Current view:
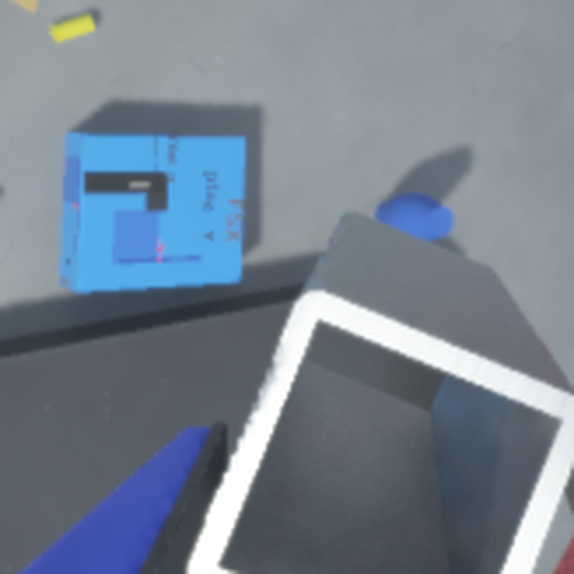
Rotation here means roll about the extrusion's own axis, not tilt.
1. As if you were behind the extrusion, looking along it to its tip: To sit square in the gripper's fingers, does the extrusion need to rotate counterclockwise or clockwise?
Counterclockwise
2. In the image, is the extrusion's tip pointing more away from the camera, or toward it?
Away
